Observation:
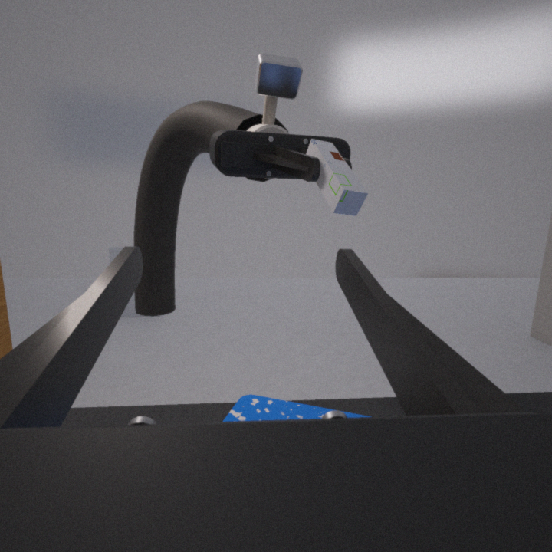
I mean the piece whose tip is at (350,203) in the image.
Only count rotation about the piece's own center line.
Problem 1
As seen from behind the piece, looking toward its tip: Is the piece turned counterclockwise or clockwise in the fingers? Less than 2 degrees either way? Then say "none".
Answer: counterclockwise
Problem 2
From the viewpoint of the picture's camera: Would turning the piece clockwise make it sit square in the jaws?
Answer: no
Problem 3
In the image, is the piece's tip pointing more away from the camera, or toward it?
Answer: toward
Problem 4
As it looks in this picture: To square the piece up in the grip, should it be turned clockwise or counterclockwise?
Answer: counterclockwise
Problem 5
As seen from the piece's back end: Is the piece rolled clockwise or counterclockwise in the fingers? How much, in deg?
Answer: 7 degrees counterclockwise
